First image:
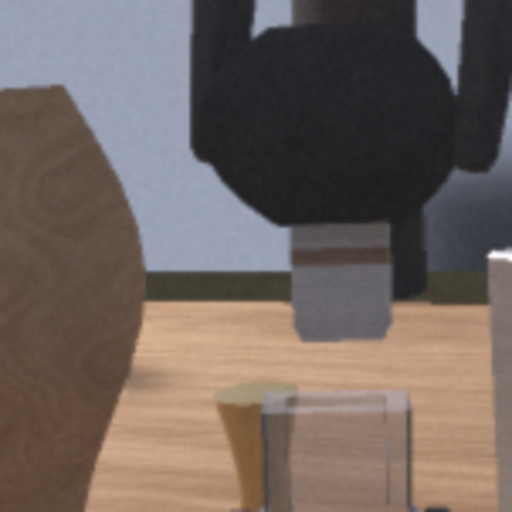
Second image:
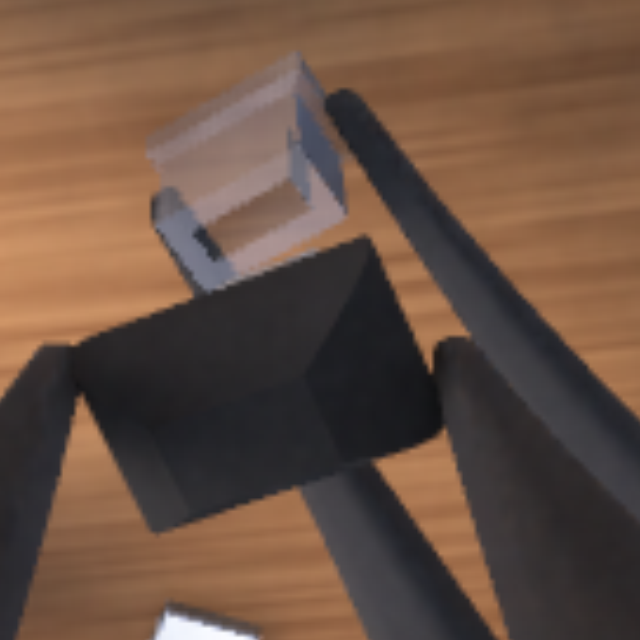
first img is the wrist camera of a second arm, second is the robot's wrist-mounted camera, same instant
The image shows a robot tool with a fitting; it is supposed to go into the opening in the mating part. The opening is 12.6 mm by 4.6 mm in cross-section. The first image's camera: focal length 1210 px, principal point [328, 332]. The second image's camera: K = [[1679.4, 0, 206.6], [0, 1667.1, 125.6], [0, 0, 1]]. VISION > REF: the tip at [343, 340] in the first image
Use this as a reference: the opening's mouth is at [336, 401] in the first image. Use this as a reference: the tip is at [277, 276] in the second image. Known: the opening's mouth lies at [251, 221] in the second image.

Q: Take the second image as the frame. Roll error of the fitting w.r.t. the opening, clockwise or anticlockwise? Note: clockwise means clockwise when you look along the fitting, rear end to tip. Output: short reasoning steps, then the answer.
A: Across its tip, its midline runs from [235, 292] to [319, 261]
Matched to the opening, that would run from [238, 297] to [316, 255]
So it's rolled about 8° clockwise
=> Clockwise
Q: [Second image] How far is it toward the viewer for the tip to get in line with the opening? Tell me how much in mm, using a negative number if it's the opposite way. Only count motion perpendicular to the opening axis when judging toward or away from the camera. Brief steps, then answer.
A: The second image: tip at [277, 276], opening at [251, 221]
The first image: tip at [343, 340], opening at [336, 401]
Let g be the gap along the axis, d the offset away from the second image's camera, and s the offset to the right in the second image
s ≈ 2.5 mm
In the second image it looks 5.9 mm out along the axis: 0.47 g + 0.88 d - 0.01 s = 5.9
In the first image it looks 7.3 mm out along the axis: 0.97 g - 0.23 d - 0.13 s = 7.3
Solving: g = 8.4 mm, d = 2.2 mm
=> 2.2
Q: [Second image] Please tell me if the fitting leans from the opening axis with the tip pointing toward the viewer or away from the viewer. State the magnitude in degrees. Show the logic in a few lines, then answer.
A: Tip at [277, 276]
30 mm back along its center line: [253, 406]
If it were straight, that would be at [283, 442]
The difference has a component of 34.7 px toward the viewer
At about 9.34 px/mm, that's 34.7 / 9.34 = 3.7 mm
Its rear end leans asin(3.7 / 30) = 7° that way, so its tip points away from the viewer
=> Away, 7°
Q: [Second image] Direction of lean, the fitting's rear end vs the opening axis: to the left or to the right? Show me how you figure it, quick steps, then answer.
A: Tip at [277, 276]
30 mm back along its center line: [253, 406]
If it were straight, that would be at [283, 442]
The difference has a component of 29.4 px to the left
At about 11.26 px/mm, that's 29.4 / 11.26 = 2.6 mm
Its rear end leans asin(2.6 / 30) = 5° that way, so its tip points to the right
=> Left
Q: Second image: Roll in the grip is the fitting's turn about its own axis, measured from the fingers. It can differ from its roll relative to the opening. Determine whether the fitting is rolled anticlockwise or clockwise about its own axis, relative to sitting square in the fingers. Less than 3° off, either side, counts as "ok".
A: Anticlockwise
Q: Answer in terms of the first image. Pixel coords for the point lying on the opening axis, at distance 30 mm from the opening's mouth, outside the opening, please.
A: [331, 161]
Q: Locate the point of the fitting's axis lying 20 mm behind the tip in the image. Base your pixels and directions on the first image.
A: [338, 175]
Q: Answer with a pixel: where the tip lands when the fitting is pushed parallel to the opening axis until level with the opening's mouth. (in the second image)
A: [275, 238]
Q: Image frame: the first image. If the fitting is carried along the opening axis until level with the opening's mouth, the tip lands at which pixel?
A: [344, 407]
